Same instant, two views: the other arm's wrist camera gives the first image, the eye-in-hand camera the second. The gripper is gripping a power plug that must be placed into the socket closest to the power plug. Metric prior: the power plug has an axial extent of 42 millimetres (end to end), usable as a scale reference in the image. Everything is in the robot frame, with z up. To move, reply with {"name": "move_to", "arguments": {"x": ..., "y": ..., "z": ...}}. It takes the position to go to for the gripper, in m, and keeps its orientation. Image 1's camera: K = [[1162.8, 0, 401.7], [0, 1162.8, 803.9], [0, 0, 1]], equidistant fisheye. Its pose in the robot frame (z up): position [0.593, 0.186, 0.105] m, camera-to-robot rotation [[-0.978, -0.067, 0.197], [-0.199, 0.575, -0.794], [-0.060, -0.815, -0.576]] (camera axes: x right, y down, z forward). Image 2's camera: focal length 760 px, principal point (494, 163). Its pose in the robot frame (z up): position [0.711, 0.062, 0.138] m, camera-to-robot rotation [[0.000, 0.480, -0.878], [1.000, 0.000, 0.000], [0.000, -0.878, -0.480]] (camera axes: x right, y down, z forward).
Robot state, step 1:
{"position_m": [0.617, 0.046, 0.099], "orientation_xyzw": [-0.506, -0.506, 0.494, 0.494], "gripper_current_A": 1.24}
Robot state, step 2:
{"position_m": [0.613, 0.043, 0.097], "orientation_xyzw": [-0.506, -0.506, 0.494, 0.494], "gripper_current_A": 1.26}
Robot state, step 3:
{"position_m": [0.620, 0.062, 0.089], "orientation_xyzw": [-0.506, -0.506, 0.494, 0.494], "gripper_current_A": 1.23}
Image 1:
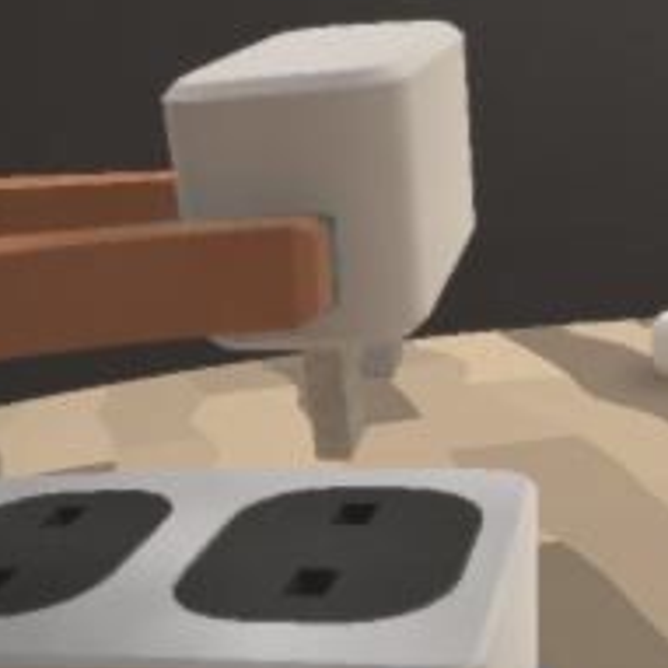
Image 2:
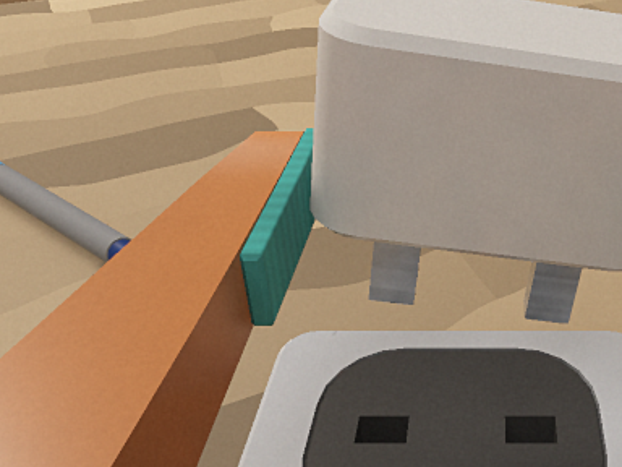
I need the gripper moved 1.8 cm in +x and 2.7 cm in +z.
{"name": "move_to", "arguments": {"x": 0.638, "y": 0.062, "z": 0.116}}
